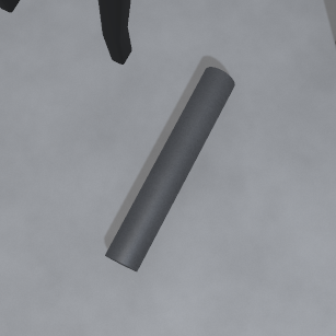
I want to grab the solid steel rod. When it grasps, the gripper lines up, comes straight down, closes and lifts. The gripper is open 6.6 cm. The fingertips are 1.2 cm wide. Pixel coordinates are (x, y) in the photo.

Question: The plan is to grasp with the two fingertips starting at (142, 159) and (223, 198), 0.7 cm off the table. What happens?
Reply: It's held firmly, and lifts cleanly.
